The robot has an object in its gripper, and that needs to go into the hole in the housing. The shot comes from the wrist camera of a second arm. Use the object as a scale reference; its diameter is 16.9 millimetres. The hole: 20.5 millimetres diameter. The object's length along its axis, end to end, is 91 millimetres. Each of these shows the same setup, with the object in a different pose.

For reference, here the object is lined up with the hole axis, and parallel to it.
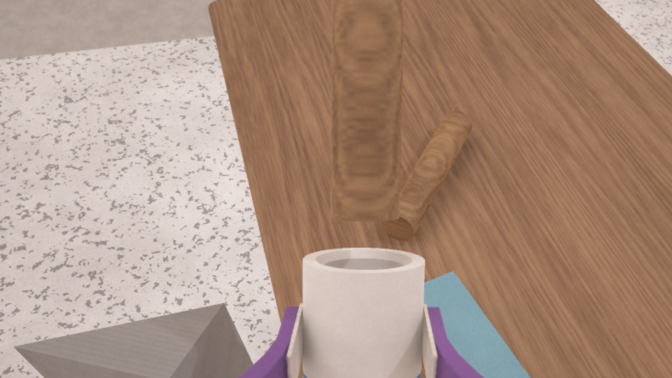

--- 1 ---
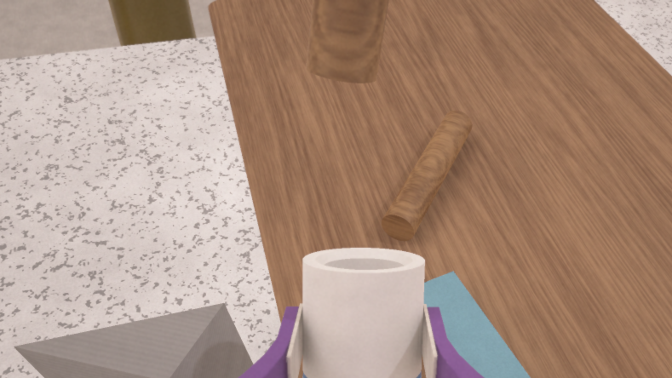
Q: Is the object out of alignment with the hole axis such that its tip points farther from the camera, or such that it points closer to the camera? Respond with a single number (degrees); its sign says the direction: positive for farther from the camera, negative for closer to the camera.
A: 18
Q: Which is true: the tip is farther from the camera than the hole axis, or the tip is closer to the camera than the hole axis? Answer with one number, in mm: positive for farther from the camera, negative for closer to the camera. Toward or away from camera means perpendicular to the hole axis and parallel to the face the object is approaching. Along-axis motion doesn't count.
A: 1.4

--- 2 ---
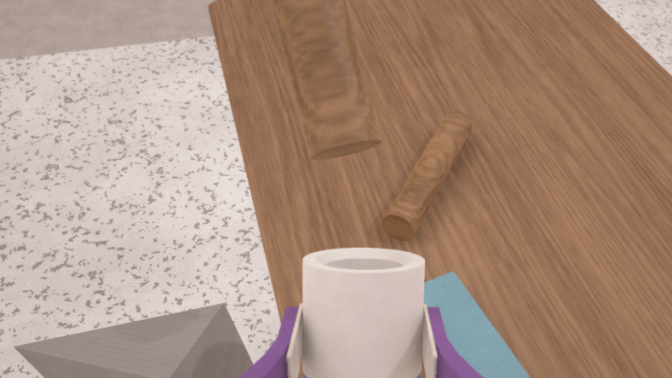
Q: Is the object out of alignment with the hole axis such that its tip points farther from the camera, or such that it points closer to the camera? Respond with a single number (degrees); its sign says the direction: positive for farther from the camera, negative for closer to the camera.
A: -10
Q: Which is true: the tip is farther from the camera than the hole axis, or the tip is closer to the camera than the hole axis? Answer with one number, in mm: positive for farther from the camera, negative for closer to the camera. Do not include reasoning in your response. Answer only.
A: -5.9

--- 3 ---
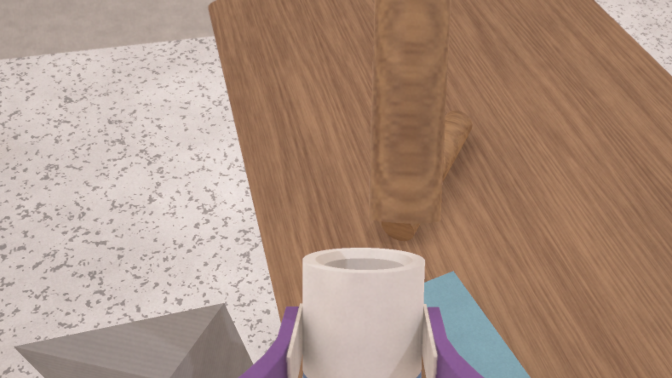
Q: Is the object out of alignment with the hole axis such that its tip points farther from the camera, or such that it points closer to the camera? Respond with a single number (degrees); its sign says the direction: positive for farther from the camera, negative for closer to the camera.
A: -1
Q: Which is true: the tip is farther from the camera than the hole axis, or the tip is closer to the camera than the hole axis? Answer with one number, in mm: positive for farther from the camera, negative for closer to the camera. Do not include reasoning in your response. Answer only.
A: -8.0

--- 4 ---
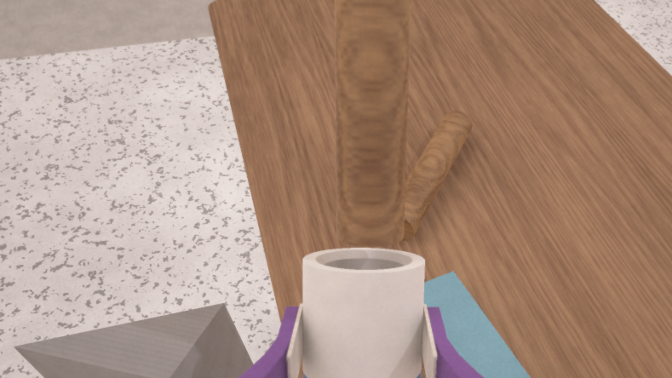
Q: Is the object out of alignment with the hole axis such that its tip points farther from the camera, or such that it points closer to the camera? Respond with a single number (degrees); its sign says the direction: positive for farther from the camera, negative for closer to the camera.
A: 10
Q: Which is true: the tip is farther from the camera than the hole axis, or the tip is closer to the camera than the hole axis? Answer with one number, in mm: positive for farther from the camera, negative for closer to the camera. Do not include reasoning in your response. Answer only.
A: 1.7

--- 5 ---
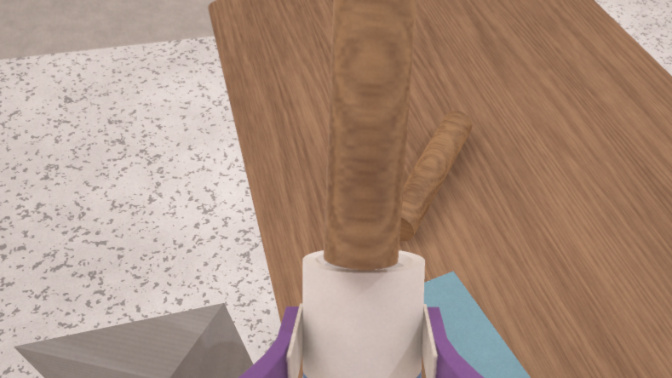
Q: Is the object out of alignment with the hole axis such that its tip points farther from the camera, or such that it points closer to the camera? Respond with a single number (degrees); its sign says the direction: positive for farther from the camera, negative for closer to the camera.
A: 5
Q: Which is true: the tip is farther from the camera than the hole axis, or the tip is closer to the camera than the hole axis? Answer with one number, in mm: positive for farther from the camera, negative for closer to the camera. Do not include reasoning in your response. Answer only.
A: -13.4

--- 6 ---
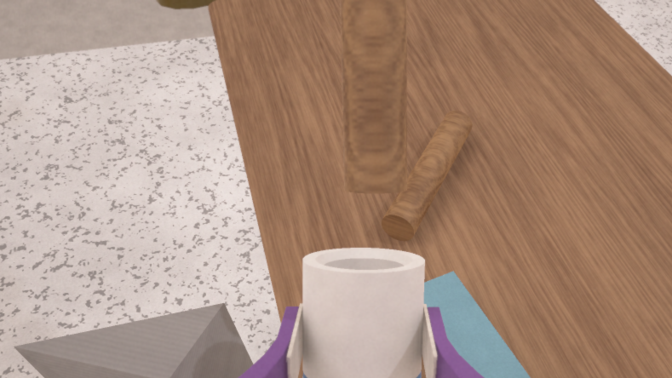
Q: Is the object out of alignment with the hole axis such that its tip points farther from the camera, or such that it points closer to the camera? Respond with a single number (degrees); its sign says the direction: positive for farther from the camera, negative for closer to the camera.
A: 2
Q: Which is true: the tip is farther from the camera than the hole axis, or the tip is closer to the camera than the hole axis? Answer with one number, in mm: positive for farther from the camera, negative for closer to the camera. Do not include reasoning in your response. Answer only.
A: 14.4

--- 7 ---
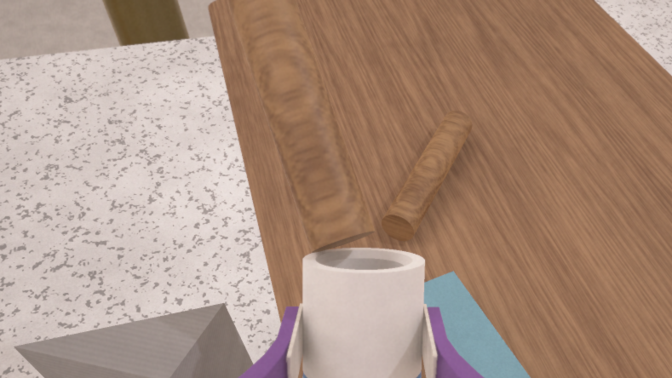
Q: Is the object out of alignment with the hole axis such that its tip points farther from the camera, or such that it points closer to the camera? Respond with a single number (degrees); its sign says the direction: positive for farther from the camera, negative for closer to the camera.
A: -15
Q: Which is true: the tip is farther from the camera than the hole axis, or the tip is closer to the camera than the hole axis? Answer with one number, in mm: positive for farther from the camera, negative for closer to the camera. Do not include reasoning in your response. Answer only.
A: 3.8
